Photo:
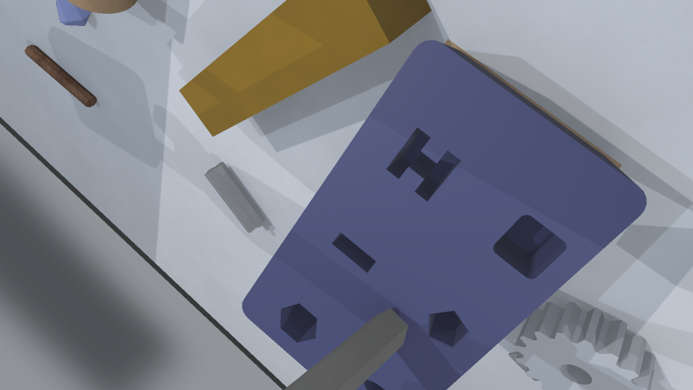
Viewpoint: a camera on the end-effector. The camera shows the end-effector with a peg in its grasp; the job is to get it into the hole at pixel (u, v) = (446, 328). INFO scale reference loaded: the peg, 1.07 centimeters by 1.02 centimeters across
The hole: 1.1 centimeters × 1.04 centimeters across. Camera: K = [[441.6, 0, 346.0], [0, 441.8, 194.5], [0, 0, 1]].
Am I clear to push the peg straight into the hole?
Not yet. Swing the peg's rear end 17° to the right and 7° toward the viewer, pivoting on its tip. Turn it 23° clockwise, as seen from its rear end. Shift the peg 14 mm to the right and 5 mm toward the viewer. Then guide it straight in.
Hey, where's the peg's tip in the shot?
[391, 326]
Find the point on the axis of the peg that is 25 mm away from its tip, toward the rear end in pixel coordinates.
[335, 375]
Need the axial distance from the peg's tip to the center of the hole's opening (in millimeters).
2 mm
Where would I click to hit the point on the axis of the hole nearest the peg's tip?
[445, 332]
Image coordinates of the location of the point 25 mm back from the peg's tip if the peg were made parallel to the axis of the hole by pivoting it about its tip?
[364, 383]
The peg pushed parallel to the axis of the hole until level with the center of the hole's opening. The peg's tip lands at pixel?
[393, 322]
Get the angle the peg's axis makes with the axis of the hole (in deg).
18°
